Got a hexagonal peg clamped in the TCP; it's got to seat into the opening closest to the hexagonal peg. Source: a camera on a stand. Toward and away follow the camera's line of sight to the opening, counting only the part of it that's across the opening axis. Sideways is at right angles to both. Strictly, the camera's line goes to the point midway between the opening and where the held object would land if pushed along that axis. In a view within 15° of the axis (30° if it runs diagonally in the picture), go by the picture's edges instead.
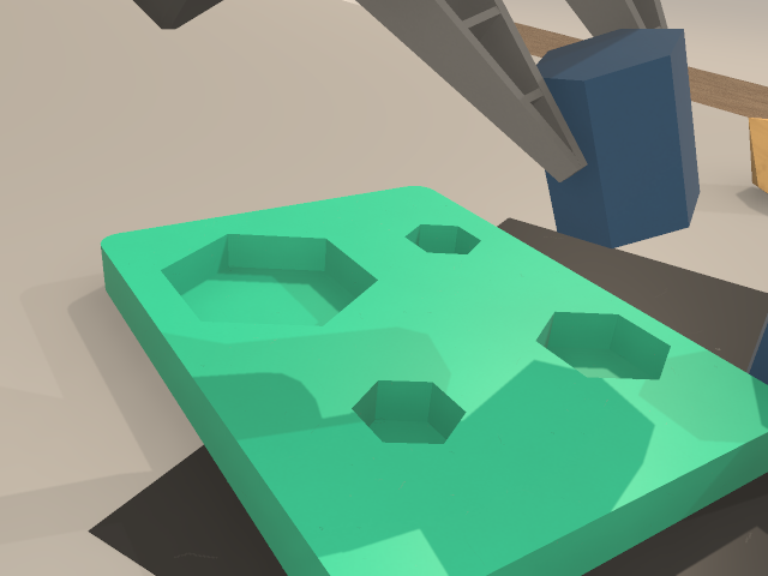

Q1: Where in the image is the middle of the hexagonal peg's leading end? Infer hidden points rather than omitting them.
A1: [628, 212]

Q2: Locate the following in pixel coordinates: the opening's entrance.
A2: [603, 343]

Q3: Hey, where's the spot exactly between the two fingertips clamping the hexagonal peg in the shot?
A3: [625, 143]

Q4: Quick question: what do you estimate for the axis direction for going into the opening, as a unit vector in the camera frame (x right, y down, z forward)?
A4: [-0.08, 0.88, 0.47]

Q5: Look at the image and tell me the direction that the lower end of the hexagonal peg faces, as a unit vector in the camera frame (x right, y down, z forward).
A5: [0.28, 0.84, 0.47]

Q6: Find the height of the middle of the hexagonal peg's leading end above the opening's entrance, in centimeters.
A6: 3.8 cm

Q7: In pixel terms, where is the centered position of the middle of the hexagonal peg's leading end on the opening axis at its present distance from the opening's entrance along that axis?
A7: [635, 219]

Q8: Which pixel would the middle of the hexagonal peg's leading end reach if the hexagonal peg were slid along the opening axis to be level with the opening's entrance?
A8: [597, 334]

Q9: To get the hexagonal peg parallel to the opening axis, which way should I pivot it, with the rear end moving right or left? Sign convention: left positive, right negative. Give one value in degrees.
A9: -19

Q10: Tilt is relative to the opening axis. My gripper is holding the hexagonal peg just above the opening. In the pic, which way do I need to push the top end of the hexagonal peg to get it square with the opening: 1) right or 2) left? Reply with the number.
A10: 1

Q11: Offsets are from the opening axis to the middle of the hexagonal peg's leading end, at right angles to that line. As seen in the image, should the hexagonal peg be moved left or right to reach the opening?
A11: Right

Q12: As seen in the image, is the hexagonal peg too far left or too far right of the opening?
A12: Too far left

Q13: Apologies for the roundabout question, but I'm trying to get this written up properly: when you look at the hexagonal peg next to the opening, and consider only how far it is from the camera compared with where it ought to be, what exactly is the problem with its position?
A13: It's too far from the camera

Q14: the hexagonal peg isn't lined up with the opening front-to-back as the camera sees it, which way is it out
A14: back, away from the camera

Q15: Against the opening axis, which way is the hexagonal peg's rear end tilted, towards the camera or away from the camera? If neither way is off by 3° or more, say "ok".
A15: Towards

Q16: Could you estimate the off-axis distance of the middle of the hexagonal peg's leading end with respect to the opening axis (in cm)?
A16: 0.5 cm
